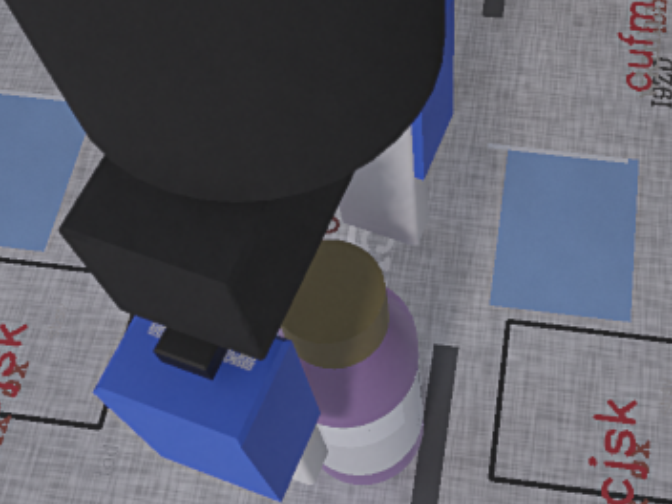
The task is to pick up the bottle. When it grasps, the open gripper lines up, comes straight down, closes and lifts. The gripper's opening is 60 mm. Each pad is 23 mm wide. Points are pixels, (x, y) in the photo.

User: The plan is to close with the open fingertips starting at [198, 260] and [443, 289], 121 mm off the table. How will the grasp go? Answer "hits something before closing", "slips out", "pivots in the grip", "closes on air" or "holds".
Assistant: closes on air
